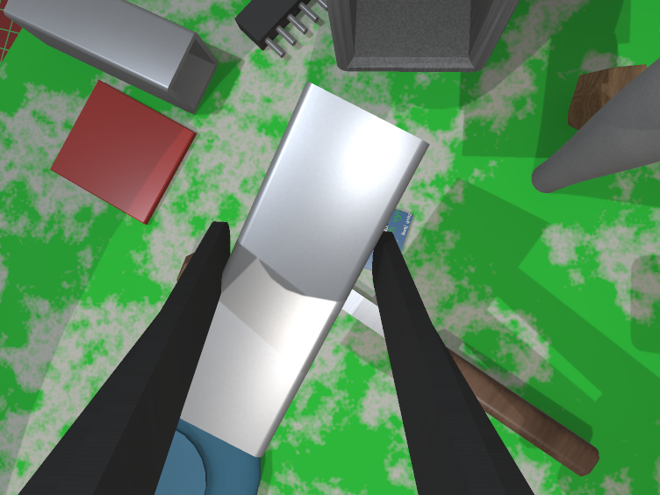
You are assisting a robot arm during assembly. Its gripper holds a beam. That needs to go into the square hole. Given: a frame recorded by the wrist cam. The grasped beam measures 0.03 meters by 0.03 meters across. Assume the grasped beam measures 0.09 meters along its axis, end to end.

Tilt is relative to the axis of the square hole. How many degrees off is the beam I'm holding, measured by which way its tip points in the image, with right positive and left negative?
25.2°
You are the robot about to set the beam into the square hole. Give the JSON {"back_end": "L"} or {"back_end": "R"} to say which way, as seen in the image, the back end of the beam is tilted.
{"back_end": "L"}
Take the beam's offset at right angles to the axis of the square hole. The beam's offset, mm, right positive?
-9.9 mm
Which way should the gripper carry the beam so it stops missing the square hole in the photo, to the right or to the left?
It should carry it to the right.
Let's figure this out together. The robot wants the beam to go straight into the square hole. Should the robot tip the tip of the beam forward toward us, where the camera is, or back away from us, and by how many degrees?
Back away from us, 14.7 degrees.
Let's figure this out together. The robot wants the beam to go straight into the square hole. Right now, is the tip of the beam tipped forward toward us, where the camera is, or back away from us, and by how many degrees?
Forward toward us, 14.7 degrees.
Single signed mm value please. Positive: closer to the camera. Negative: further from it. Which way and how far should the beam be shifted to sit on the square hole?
3.2
